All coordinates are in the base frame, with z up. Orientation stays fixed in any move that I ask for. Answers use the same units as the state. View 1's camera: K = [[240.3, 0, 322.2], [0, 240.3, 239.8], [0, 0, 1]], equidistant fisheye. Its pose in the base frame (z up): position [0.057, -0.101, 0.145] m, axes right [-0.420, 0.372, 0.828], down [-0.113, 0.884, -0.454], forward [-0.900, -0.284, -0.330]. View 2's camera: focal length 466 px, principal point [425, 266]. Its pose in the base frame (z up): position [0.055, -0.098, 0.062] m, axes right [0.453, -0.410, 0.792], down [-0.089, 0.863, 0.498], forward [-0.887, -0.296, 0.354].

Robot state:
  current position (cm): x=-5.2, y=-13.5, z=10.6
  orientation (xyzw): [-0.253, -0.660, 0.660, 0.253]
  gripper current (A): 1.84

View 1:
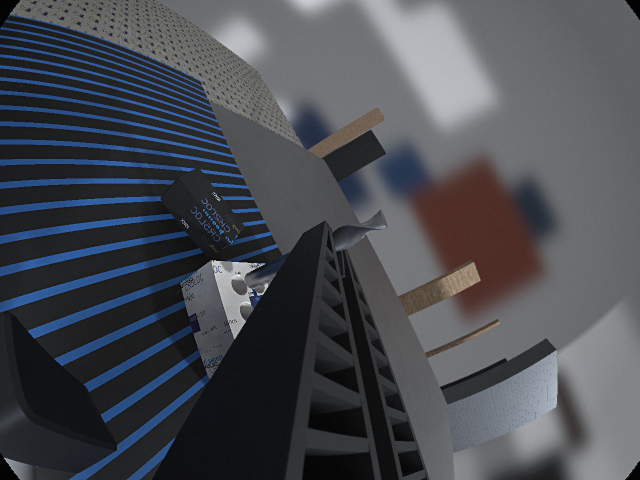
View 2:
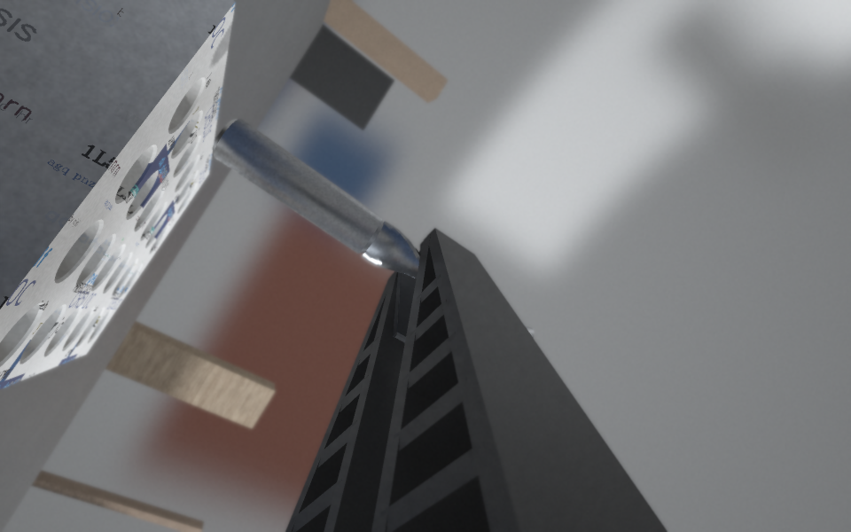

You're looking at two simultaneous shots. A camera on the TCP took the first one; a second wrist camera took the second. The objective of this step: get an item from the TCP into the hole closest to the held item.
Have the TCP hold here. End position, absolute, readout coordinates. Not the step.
x=-5.2, y=-13.5, z=10.6
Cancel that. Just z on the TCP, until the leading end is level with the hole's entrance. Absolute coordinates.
x=-5.2, y=-13.5, z=9.7
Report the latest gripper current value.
1.84 A
